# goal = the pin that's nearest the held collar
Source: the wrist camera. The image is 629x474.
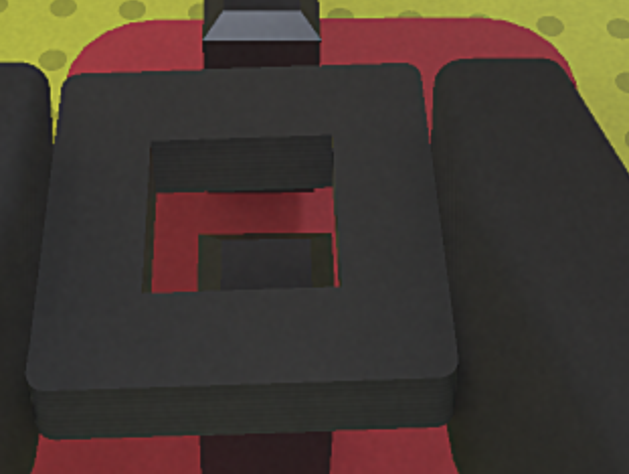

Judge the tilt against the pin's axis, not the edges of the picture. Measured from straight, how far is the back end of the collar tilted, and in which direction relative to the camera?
3.6°, away from the camera

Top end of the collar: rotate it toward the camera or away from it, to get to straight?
Toward

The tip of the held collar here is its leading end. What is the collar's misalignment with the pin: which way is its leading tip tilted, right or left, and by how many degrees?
Right, 2.2 degrees

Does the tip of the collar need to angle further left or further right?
Further left

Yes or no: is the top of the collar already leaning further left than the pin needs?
yes

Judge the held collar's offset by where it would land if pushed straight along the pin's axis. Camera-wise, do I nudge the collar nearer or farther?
farther

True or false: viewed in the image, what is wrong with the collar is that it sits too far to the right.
False
